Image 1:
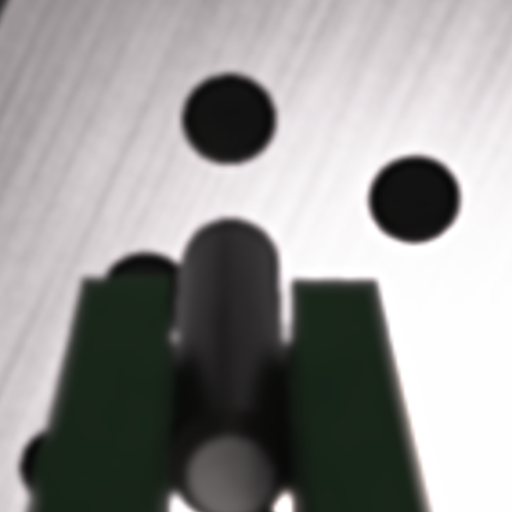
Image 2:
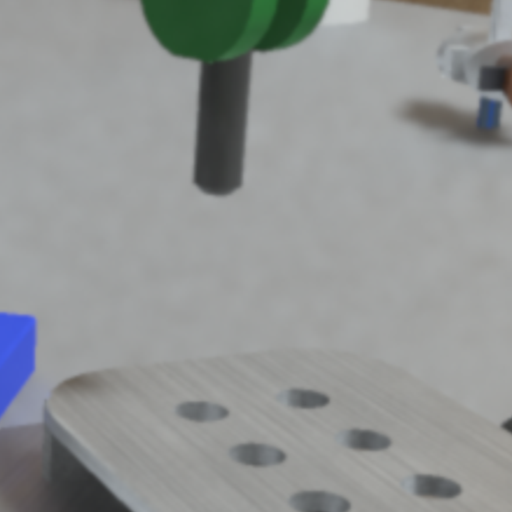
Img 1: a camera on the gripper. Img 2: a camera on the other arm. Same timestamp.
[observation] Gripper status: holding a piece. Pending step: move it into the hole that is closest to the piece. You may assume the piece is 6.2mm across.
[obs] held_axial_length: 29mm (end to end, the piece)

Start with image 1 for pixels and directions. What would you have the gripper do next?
It's lined up and straight, so guide it straight in.

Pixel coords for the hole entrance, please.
x=229, y=119

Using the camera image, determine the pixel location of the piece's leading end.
x=230, y=258

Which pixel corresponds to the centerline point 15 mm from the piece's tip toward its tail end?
x=230, y=357

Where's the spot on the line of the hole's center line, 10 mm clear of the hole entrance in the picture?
x=229, y=162

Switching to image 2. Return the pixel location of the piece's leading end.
x=216, y=191

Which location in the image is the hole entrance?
x=201, y=411

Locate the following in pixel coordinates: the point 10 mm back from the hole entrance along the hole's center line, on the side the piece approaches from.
x=206, y=337

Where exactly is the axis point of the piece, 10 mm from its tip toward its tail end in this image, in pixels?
x=222, y=109

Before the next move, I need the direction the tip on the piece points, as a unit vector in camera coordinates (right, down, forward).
[-0.03, 0.92, 0.40]

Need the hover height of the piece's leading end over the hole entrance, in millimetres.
28.6

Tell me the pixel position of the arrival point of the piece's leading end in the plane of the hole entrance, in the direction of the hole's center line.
x=201, y=411

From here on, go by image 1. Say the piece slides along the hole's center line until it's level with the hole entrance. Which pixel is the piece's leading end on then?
x=230, y=119
